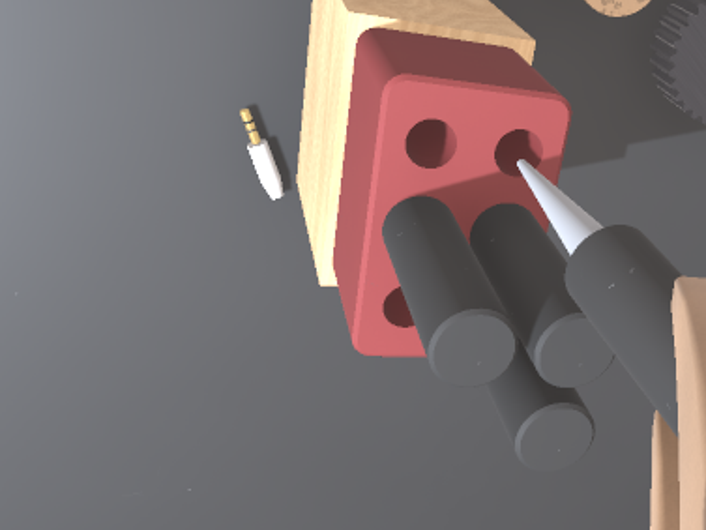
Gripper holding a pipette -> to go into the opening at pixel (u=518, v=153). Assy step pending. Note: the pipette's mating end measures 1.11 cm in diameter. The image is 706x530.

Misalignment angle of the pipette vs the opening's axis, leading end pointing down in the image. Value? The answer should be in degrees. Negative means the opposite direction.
-6

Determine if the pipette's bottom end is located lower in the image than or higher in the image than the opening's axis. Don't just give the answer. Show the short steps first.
Leading end at (521, 163), opening at (518, 153)
Gap along the axis ≈ 22.9 mm
Pushed straight in, it lands at (497, 132)
Its miss has a component of 22.8 px up in the image
Scale that way ≈ 3.56 px/mm
Offset = 22.8 / 3.56 = 6.4 mm
=> Higher

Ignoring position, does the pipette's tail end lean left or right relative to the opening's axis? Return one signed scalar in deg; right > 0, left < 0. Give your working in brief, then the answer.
Leading end at (521, 163)
50 mm back along its center line: (608, 266)
If it were straight, that would be at (588, 249)
The difference has a component of 21.6 px right
At about 4.64 px/mm, that's 21.6 / 4.64 = 4.7 mm
Its tail end leans asin(4.7 / 50) = 5° that way, so its leading end points left
=> 5
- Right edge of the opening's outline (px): (542, 150)
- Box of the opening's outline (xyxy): [494, 129, 542, 176]
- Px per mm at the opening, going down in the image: 3.5
